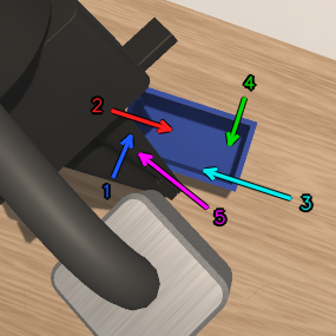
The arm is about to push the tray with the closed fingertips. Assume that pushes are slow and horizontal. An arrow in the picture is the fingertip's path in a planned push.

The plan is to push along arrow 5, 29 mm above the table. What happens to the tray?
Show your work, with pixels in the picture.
The push goes from (206, 207) to (140, 154).
In the picture, it goes mostly left.
The center of mass is at (188, 137).
The push's line passes below the center of mass.
Pushing left, below the center of mass, turns it clockwise.
Answer: It slides, and turns clockwise by about 15° (seen from above).
